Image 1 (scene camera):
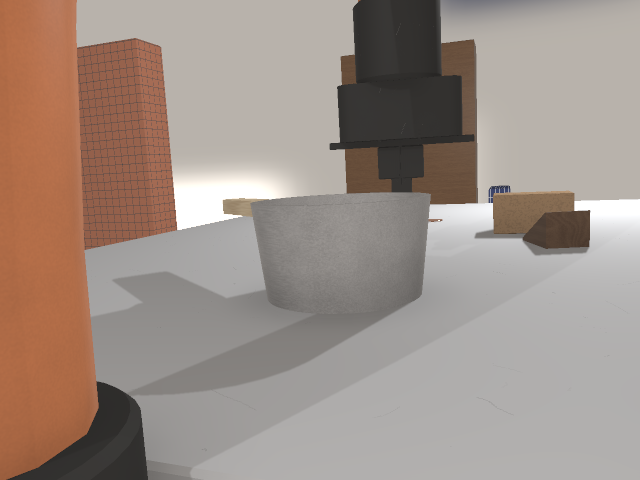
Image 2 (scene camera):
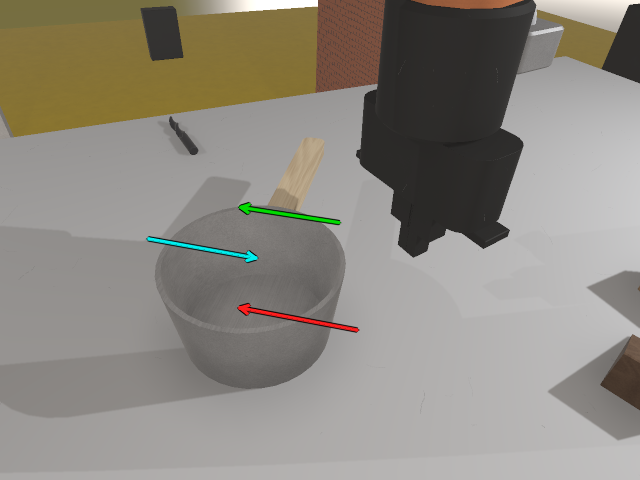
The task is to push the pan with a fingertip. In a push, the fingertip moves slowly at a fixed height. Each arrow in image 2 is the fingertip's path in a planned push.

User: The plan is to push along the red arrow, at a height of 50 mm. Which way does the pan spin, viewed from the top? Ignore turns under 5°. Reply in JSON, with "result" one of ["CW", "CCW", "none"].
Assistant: {"result": "CW"}
